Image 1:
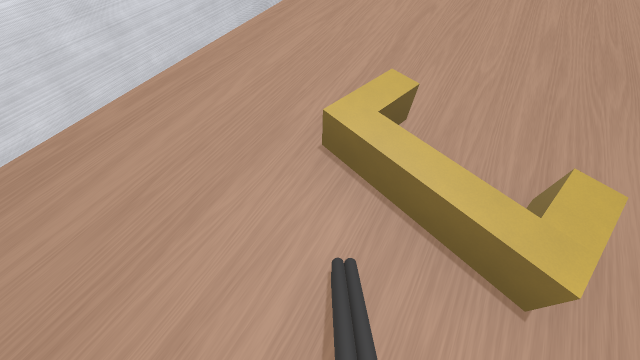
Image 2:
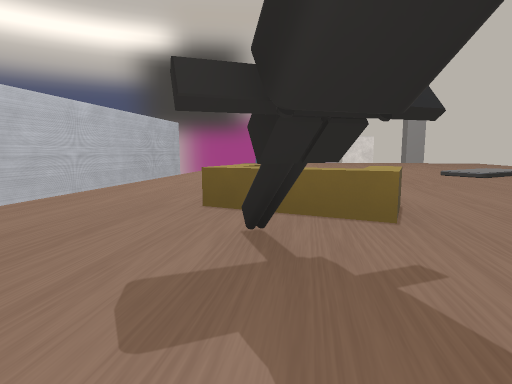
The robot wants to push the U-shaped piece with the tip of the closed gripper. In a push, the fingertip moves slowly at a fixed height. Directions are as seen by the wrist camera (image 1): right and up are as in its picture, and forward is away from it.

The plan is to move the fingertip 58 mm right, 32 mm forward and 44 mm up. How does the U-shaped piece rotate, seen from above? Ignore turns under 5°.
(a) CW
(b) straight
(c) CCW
b

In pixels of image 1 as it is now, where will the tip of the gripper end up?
(435, 178)
